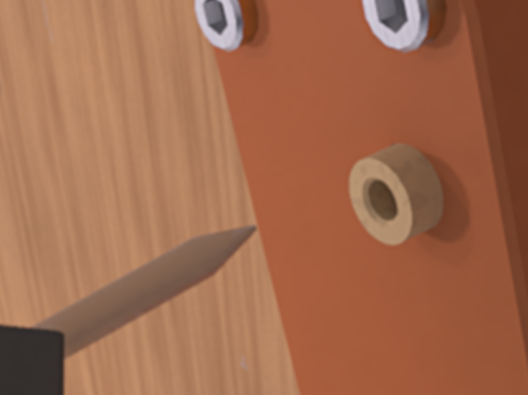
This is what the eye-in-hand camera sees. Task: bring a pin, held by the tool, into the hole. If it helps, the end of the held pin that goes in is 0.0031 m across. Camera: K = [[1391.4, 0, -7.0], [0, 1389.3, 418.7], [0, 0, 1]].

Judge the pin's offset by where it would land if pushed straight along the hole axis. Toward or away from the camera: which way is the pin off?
Toward the camera
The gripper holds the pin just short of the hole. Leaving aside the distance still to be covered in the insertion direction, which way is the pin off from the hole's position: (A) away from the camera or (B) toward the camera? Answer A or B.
B
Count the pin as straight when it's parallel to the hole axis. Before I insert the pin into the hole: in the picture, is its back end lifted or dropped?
Dropped
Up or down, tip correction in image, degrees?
Down 4°
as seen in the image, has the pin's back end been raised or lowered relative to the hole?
it's been lowered.
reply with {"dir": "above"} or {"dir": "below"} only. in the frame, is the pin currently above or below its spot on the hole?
{"dir": "above"}
